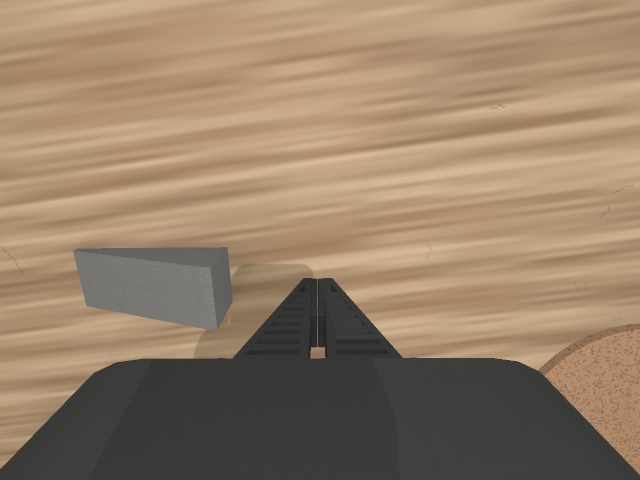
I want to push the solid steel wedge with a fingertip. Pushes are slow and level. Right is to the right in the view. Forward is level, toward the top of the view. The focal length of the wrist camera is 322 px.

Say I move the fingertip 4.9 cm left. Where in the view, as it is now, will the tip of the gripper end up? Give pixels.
(188, 291)

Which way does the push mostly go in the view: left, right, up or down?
left

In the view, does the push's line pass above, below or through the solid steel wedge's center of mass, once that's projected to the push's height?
Through it

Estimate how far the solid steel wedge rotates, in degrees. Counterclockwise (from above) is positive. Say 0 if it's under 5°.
0
